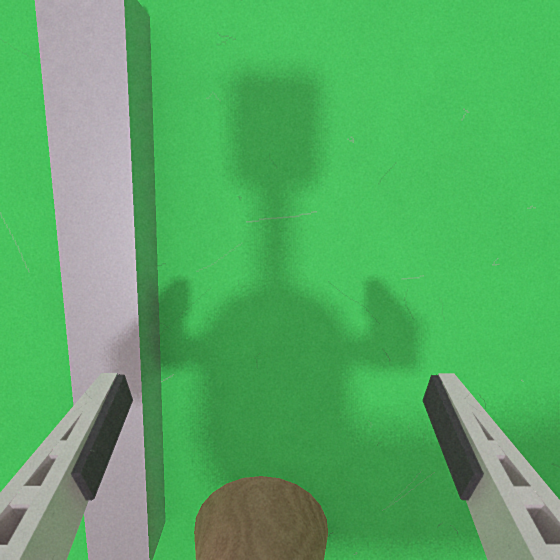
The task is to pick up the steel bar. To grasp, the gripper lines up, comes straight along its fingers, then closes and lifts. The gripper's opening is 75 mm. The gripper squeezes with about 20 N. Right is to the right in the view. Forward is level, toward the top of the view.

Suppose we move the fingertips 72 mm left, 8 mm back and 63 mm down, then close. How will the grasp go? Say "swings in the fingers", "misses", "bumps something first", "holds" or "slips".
holds

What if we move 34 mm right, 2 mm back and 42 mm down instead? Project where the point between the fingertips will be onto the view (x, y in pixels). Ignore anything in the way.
(370, 331)

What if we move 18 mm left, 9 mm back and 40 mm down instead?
(228, 351)
